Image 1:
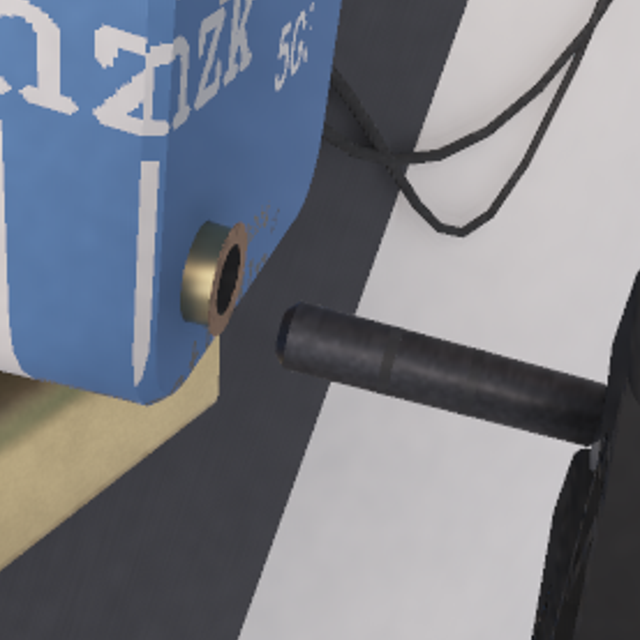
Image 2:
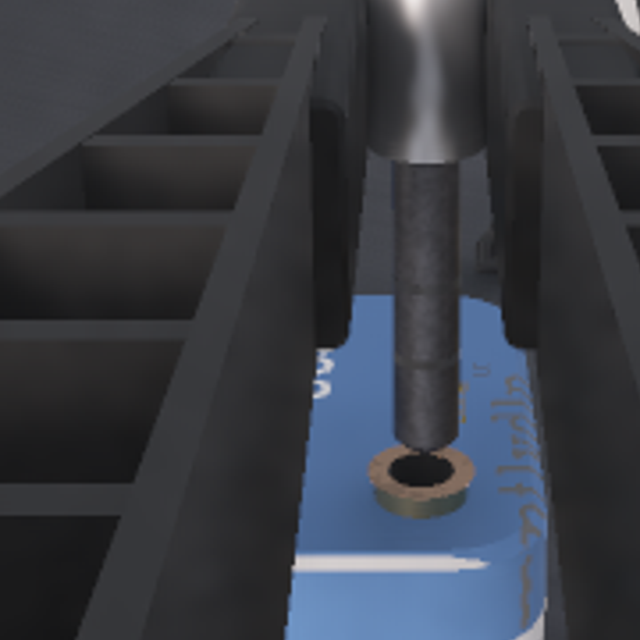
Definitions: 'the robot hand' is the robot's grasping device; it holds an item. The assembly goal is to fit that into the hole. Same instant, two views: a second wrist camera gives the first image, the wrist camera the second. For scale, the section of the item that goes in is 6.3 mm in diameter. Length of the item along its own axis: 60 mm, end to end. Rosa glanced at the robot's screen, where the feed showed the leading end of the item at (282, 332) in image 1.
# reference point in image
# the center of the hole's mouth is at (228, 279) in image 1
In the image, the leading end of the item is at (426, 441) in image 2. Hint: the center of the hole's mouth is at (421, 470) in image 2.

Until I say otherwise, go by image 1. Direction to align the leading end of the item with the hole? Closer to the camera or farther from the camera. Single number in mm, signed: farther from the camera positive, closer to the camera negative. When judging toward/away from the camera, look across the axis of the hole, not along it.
5

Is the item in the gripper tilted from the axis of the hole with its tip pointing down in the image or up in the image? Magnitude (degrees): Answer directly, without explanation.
0 degrees

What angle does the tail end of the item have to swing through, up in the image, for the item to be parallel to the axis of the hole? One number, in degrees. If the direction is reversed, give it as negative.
0
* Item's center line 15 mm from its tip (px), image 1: (450, 376)
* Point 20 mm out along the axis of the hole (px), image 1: (445, 339)
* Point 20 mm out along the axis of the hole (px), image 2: (421, 286)
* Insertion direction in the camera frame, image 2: [0.00, 0.96, 0.27]
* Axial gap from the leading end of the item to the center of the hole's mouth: 6 mm
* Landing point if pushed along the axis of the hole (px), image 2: (426, 500)
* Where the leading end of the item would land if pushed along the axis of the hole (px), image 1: (207, 312)
